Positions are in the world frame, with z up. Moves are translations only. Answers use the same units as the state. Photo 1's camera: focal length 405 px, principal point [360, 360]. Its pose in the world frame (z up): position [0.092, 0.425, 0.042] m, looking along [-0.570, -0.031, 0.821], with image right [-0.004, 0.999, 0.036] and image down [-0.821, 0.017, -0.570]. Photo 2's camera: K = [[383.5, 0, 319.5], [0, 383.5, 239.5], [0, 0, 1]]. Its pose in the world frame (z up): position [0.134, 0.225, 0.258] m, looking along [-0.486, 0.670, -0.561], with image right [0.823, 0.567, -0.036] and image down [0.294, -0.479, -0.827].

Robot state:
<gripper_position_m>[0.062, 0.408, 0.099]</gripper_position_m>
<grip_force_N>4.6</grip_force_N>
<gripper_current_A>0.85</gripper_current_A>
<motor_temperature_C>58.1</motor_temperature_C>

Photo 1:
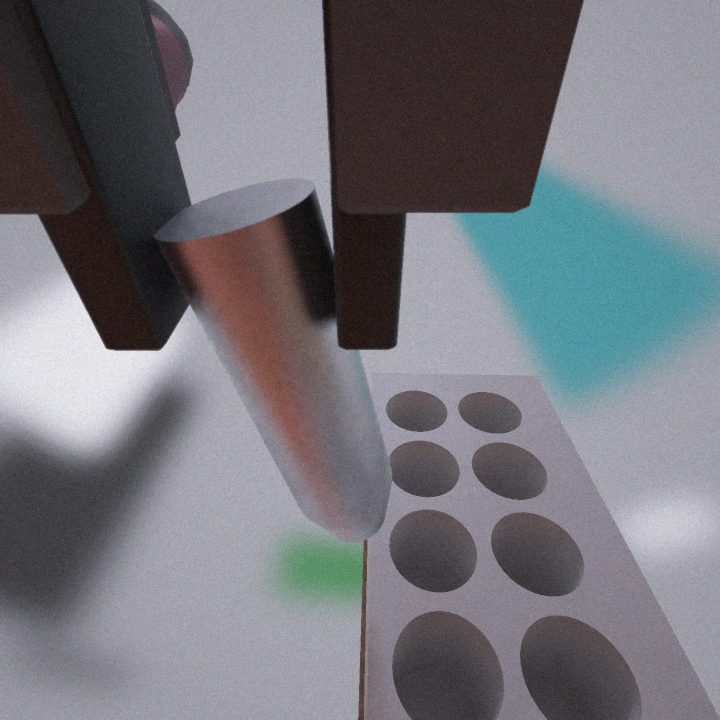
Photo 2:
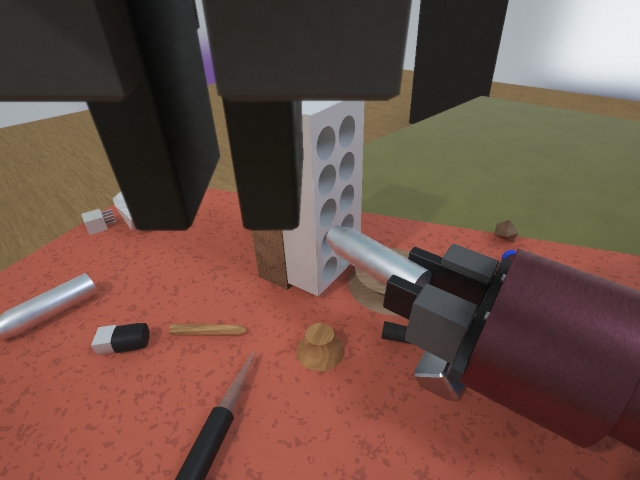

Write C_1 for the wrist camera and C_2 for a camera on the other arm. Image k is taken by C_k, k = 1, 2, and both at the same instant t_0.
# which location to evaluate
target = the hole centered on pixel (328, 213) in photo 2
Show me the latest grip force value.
4.6 N
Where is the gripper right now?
[0.062, 0.408, 0.099]
